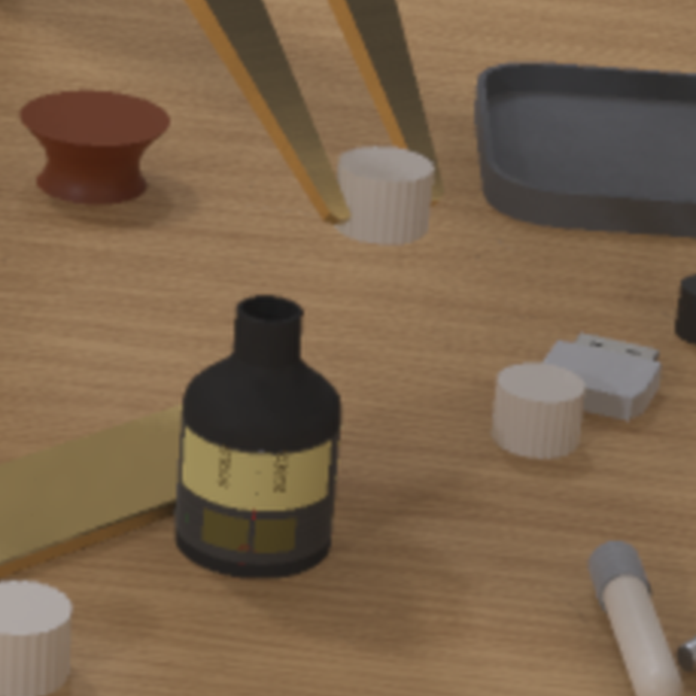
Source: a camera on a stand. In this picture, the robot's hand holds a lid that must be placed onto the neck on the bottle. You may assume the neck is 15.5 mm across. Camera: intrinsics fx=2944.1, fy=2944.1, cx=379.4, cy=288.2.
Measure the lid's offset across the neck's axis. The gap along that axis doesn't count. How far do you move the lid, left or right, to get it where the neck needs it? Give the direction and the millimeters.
24 mm left
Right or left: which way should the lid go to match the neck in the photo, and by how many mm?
Left, 24 mm
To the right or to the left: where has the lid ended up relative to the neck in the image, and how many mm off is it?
To the right, 24 mm
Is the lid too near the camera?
No
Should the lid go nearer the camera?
Yes
